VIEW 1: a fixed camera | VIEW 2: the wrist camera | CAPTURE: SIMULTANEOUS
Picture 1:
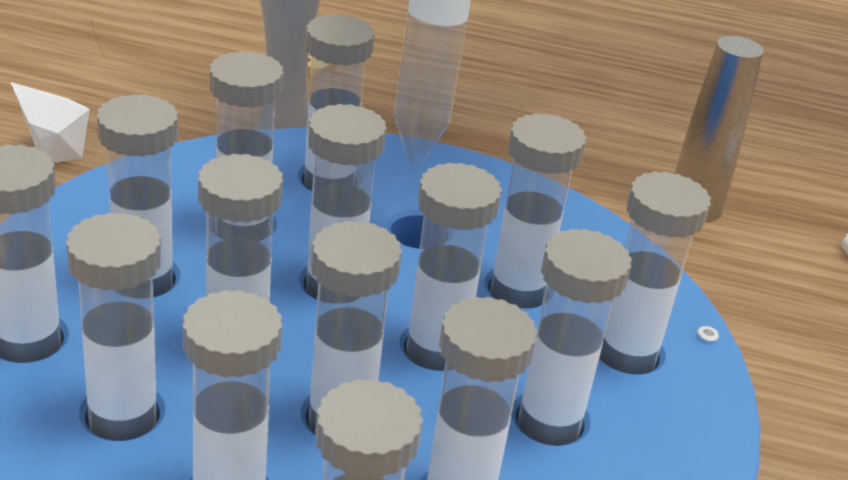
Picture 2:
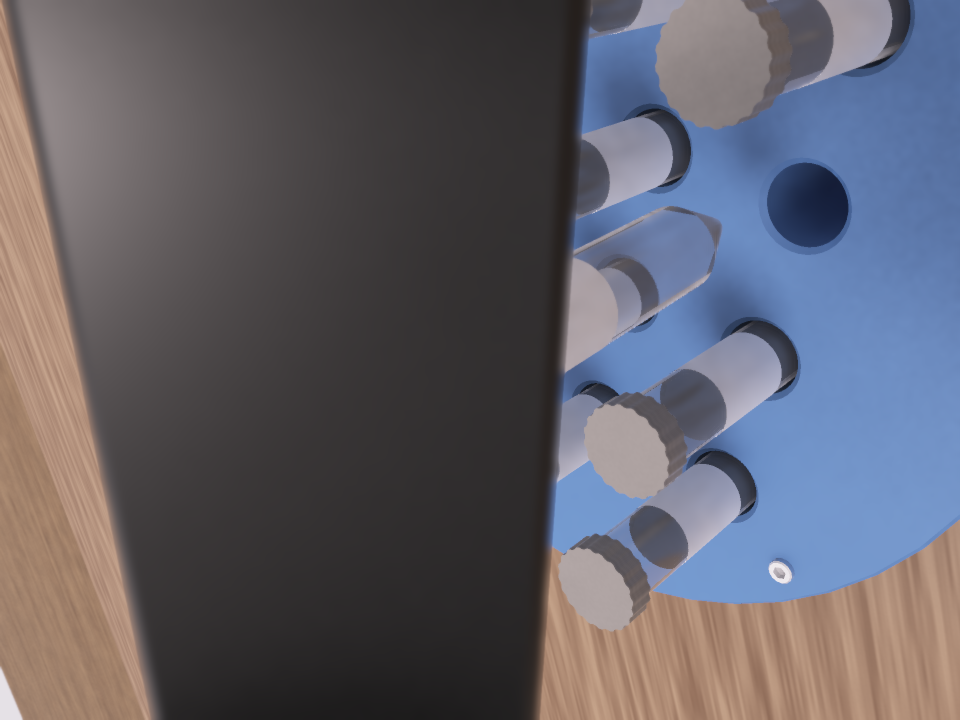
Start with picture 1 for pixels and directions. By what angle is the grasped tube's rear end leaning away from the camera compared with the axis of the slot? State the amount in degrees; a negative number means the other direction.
+3
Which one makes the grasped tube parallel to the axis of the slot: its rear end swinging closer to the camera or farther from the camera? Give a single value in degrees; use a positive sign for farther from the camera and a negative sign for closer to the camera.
-3
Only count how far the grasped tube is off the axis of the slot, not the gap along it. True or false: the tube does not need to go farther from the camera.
False
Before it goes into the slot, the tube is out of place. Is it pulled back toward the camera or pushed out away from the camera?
Pulled back
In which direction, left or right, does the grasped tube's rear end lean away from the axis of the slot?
right
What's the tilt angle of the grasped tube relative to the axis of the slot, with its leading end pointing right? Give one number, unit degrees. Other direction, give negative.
-2
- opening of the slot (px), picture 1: (420, 228)
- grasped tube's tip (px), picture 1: (415, 161)
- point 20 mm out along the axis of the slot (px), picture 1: (427, 167)
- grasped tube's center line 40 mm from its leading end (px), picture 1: (437, 18)
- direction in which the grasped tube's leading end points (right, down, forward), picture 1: [-0.14, 0.83, 0.54]
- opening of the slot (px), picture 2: (803, 207)
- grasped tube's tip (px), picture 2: (713, 227)
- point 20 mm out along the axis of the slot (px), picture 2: (749, 235)
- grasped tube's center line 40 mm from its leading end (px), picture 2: (580, 302)
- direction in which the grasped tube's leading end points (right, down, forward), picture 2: [0.64, -0.36, 0.68]
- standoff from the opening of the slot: 24 mm
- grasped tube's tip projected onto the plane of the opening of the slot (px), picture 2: (779, 194)
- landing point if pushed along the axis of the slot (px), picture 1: (406, 235)
